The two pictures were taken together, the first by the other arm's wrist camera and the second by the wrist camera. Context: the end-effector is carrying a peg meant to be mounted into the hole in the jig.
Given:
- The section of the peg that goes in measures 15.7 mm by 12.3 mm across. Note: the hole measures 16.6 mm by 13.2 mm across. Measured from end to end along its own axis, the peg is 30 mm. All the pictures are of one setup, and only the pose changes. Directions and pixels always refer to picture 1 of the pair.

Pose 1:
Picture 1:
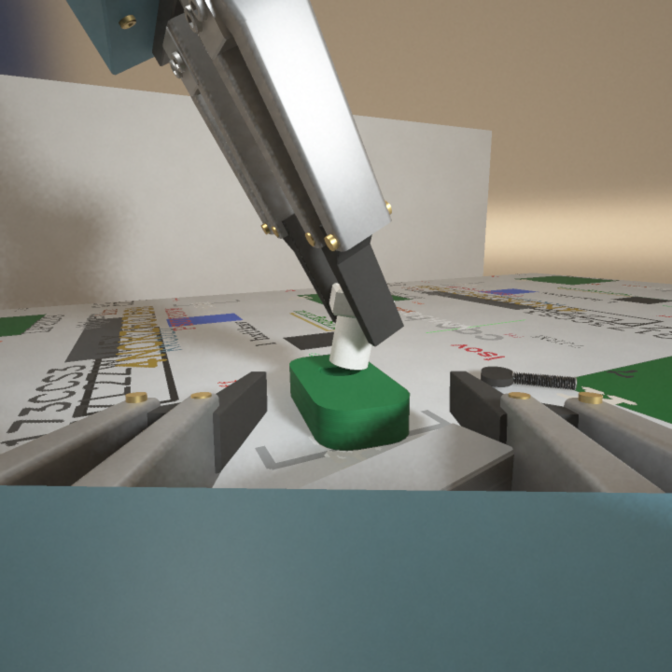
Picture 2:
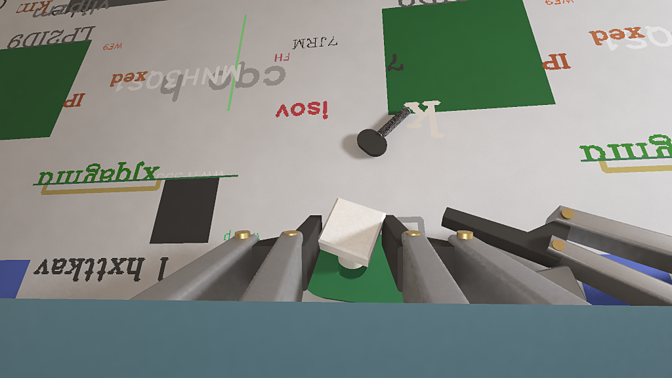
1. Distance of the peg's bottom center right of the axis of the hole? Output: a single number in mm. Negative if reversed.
3
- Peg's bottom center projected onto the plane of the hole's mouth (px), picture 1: [348, 368]

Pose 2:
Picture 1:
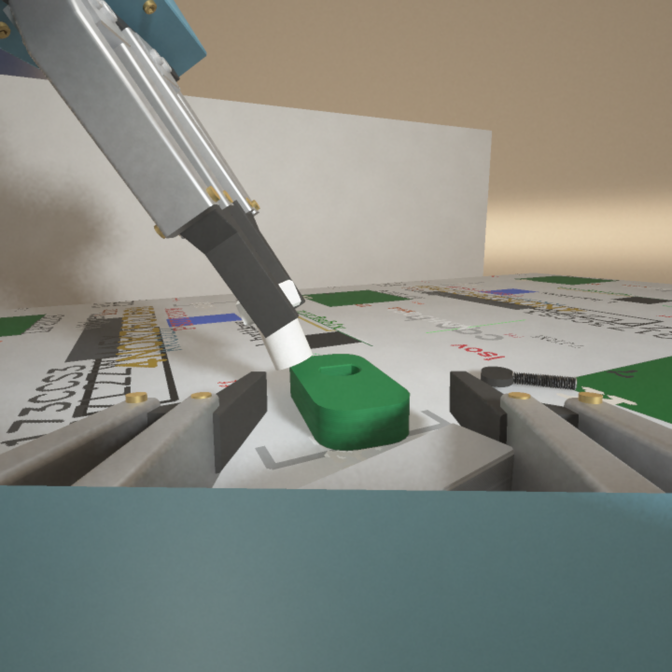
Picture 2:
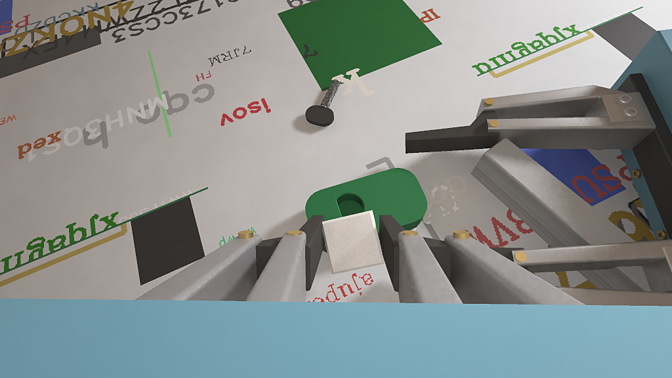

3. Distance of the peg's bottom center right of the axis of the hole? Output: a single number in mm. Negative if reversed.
-18
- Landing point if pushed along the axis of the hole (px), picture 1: [294, 373]

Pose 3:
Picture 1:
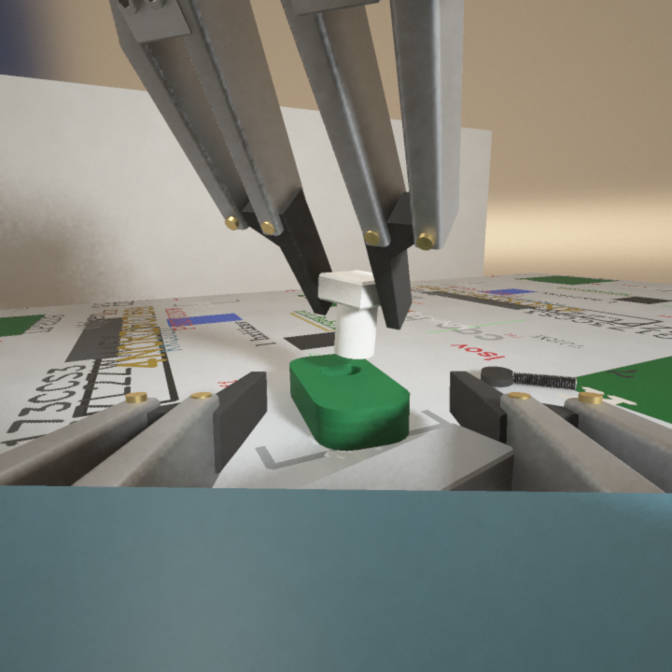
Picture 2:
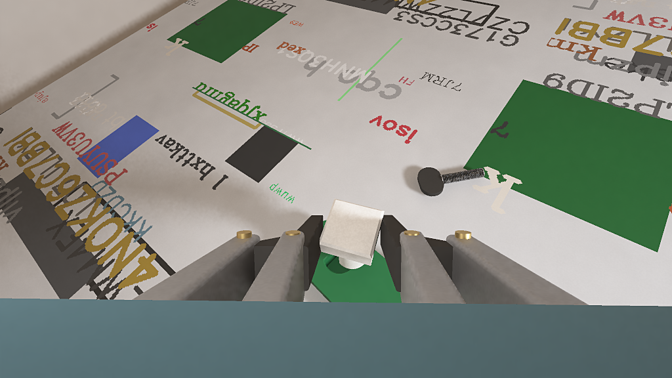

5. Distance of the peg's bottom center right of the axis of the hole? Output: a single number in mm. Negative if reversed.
6
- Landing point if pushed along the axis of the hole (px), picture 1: [353, 372]

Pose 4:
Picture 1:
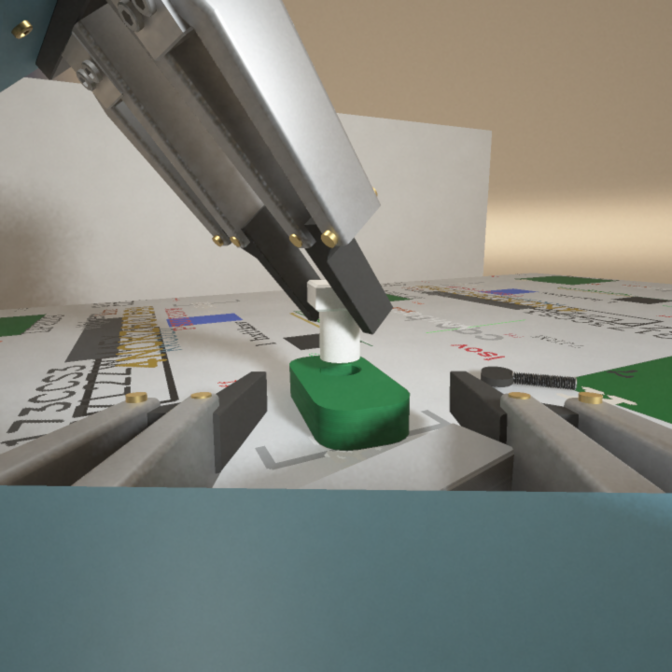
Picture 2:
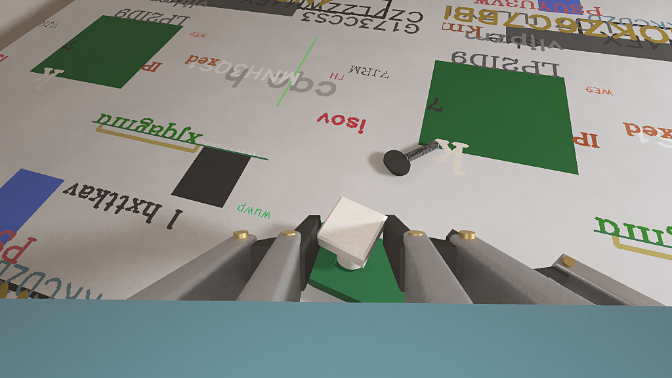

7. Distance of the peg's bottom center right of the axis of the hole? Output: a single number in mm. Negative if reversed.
0
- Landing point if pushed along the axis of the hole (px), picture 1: [340, 371]
